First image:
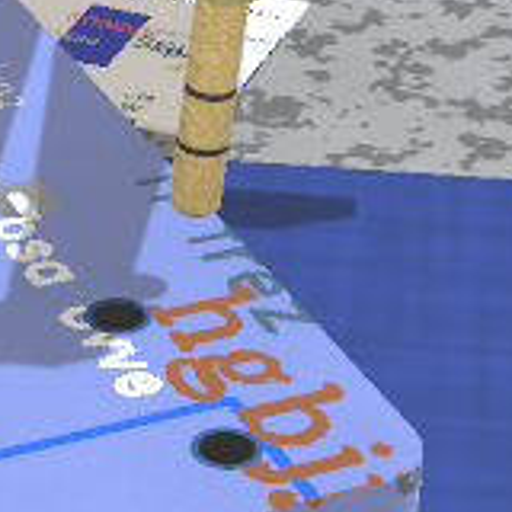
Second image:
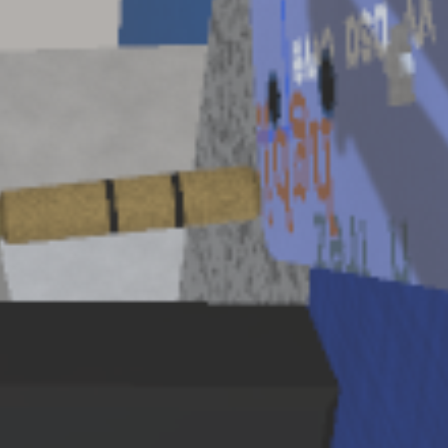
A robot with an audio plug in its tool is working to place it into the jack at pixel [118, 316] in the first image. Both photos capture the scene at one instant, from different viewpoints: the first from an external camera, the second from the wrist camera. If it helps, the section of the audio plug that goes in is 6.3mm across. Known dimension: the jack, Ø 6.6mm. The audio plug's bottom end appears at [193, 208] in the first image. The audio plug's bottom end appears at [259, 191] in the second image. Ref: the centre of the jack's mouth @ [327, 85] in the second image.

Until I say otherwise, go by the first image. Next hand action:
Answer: Tilt the audio plug's back end 5° left, pivoting on its tip. Move the audio plug 8.8 mm left and 10.0 mm toward the camera. Then push it straight in.
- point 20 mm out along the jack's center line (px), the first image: [121, 172]
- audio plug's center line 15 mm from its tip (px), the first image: [208, 100]
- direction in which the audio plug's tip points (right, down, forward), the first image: [-0.10, 0.79, 0.60]
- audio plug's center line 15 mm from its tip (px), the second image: [127, 205]
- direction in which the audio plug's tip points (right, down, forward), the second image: [0.99, -0.11, -0.04]
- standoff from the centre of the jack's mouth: 9.7 mm
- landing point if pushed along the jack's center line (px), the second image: [343, 188]
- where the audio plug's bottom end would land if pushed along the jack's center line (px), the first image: [190, 275]

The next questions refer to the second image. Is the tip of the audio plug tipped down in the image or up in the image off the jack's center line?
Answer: up

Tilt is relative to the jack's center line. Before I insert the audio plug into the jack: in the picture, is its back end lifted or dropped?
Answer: Dropped
